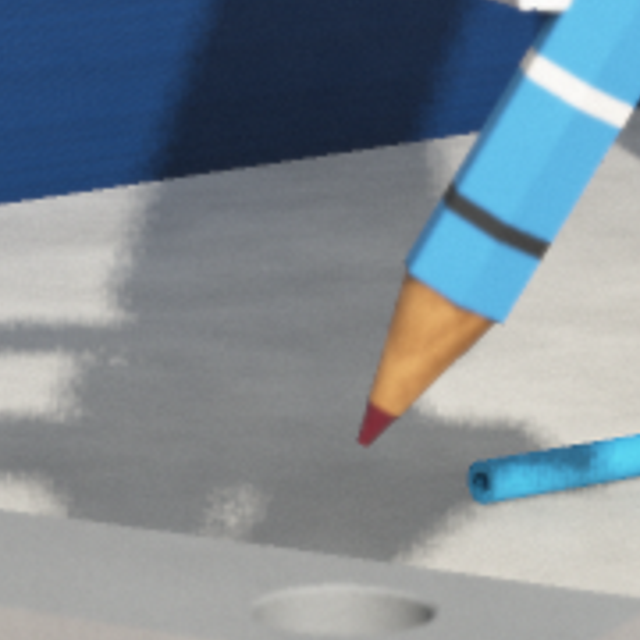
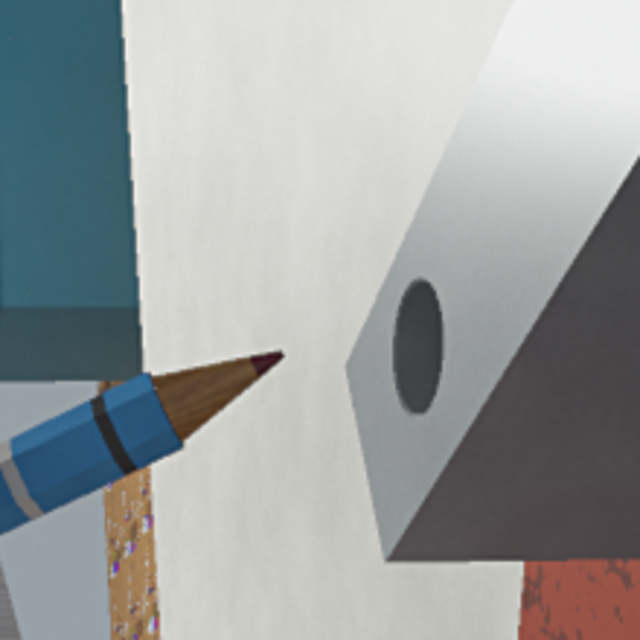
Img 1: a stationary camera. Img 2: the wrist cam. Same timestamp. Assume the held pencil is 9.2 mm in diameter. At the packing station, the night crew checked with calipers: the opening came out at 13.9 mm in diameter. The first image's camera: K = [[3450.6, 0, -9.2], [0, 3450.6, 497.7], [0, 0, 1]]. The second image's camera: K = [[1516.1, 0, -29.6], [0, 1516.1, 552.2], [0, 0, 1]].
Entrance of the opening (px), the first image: (342, 609)
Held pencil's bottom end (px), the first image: (362, 443)
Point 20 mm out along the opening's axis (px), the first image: (343, 354)
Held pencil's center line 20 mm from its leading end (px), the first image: (498, 216)
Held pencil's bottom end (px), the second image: (283, 353)
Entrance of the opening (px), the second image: (417, 348)
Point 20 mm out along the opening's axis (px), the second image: (227, 349)
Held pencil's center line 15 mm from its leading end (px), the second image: (153, 415)
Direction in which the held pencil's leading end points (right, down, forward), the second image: [0.88, -0.42, -0.23]
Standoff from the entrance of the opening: 13.5 mm
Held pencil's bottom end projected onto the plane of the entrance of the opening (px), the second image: (409, 353)
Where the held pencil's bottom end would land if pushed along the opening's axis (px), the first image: (361, 616)
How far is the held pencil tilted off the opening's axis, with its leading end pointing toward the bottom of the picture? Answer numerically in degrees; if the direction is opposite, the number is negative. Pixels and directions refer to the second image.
-26.0
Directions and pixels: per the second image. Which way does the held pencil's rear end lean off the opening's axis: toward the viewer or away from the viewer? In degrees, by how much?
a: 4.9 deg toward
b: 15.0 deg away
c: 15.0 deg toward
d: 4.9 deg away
b
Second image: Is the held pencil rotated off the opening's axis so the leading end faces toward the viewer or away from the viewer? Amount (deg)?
15.0 deg toward
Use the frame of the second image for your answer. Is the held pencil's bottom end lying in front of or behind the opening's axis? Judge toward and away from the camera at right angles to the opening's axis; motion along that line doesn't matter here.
Behind
